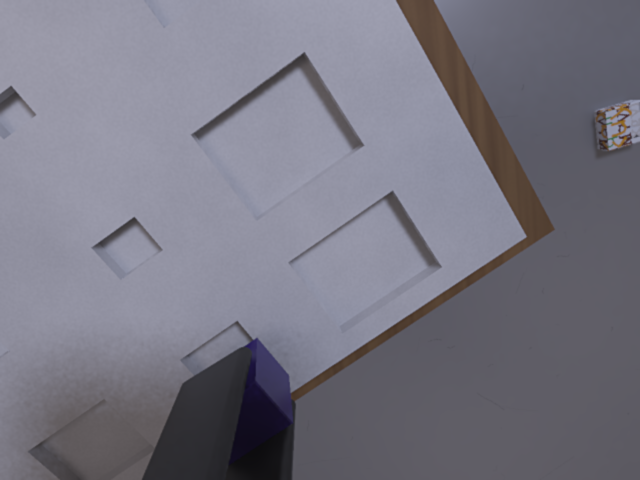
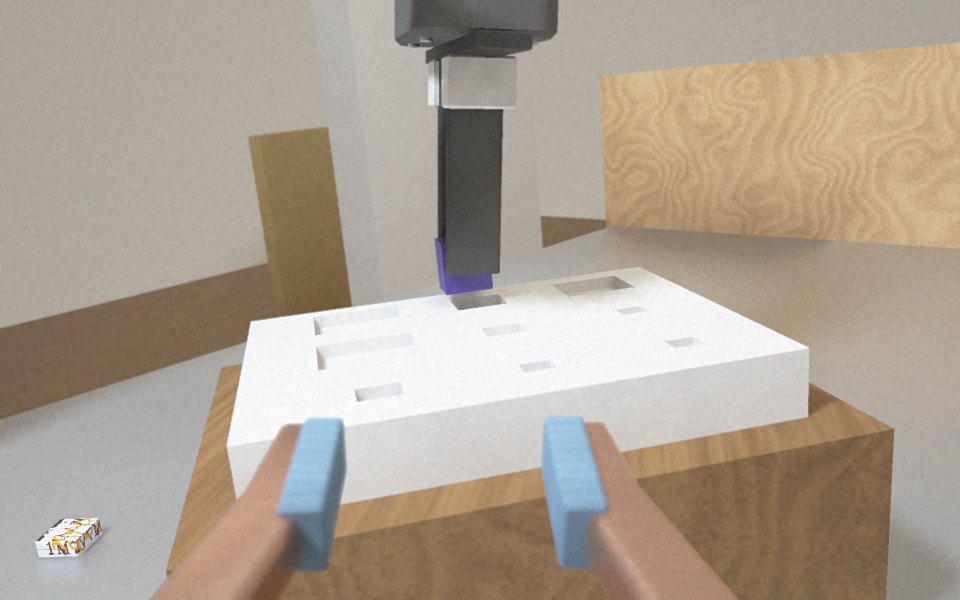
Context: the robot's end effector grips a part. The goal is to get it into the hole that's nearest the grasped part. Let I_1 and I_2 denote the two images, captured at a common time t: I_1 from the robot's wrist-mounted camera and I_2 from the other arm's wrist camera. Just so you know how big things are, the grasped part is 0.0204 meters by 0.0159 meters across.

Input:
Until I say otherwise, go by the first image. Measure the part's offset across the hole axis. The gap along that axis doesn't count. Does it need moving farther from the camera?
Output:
No.
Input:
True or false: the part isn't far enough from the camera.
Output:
False
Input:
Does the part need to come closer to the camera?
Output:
Yes.
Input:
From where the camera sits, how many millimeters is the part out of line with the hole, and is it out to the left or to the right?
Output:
6.3 mm, to the right
